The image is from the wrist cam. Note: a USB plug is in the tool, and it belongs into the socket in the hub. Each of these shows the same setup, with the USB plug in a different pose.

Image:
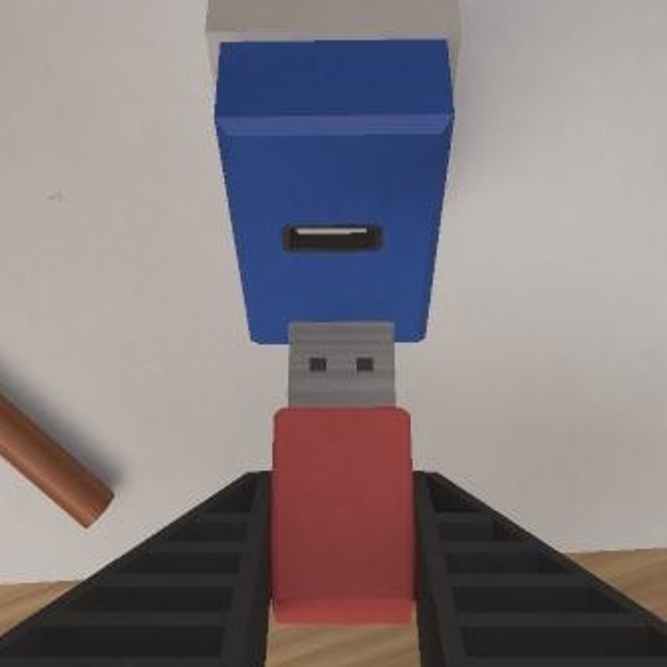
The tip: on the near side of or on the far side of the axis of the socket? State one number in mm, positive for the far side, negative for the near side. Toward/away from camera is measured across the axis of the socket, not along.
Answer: -13.2
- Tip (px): (341, 330)
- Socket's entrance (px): (332, 238)

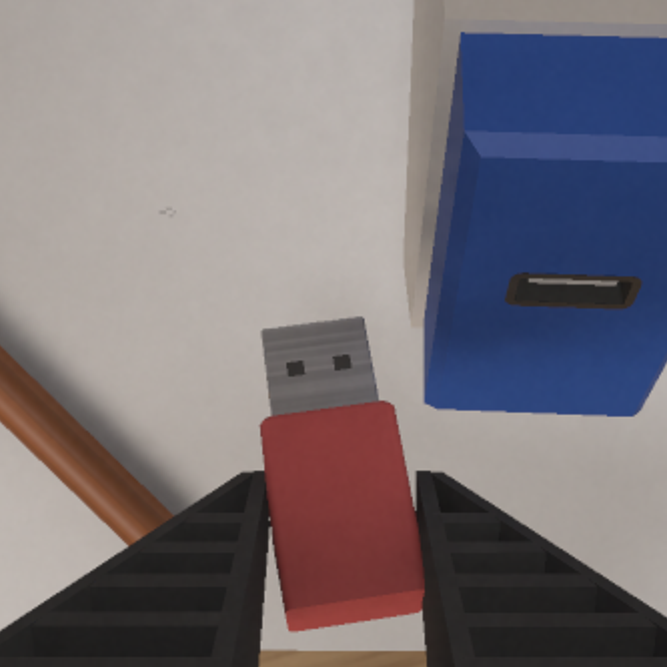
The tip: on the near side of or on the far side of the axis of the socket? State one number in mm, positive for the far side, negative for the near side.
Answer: 6.1
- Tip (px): (312, 330)
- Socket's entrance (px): (572, 291)

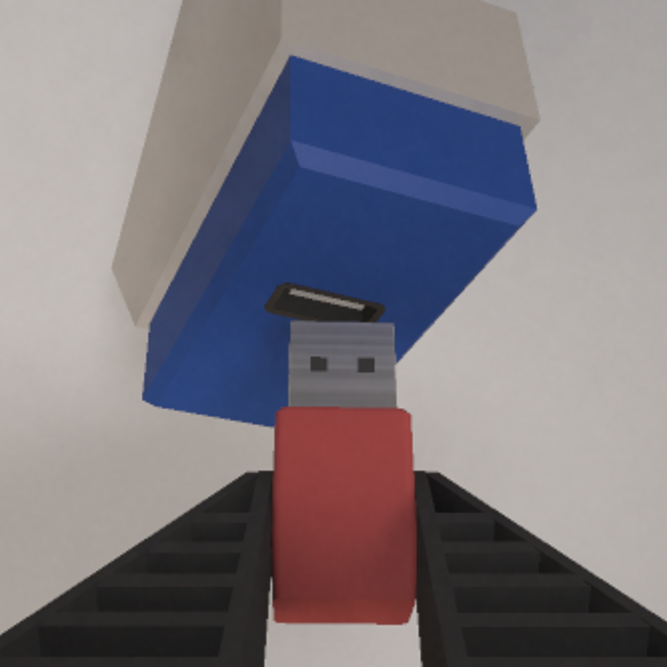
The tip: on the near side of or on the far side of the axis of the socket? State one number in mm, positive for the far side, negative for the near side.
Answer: -1.9
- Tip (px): (341, 330)
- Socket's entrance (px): (325, 308)

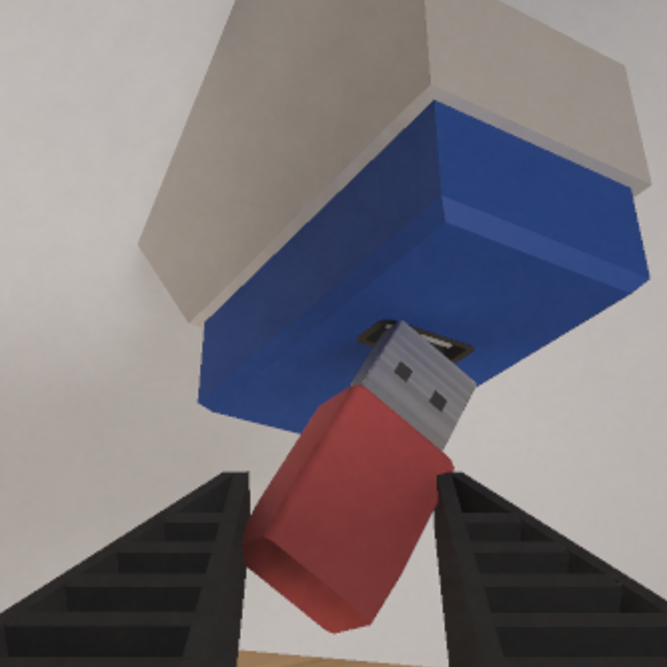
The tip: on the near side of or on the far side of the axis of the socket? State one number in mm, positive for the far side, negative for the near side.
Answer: -2.3
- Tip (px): (430, 357)
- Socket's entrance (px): (416, 344)

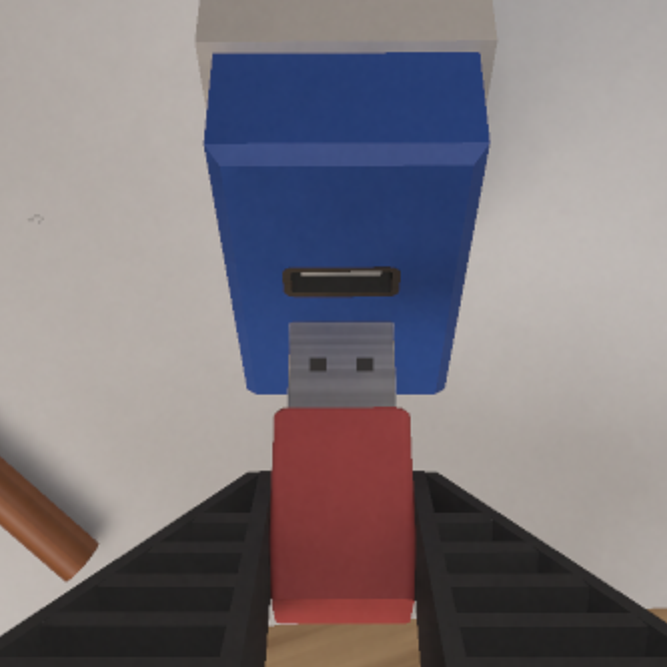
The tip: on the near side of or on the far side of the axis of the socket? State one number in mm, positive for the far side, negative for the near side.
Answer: 0.0
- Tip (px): (341, 330)
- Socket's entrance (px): (341, 282)
